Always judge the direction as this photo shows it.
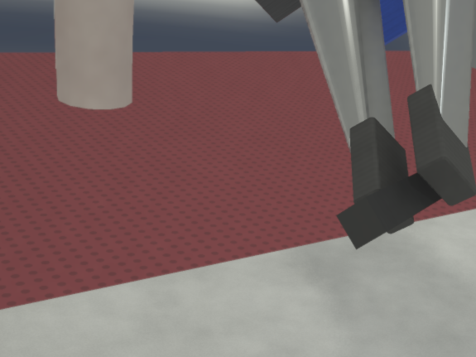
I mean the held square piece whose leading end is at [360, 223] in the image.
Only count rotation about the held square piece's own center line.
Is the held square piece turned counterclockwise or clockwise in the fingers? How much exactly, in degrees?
counterclockwise, 5°
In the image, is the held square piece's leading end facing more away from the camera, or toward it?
toward
